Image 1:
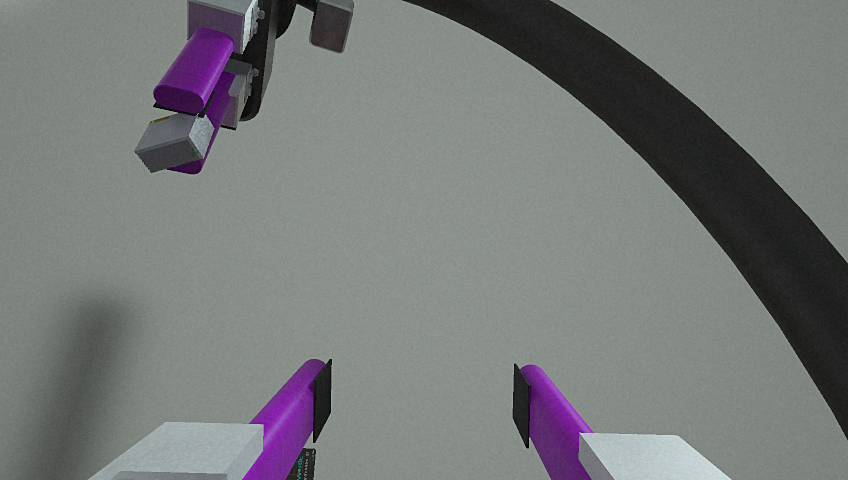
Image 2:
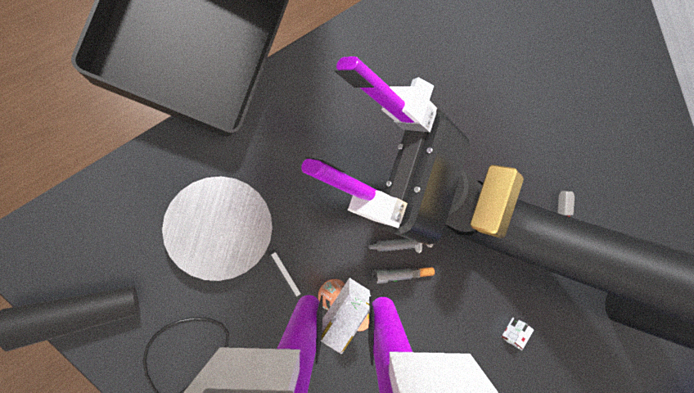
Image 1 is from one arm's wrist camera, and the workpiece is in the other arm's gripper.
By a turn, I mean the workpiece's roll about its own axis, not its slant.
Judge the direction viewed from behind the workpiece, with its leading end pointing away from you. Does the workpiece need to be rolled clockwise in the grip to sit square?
no
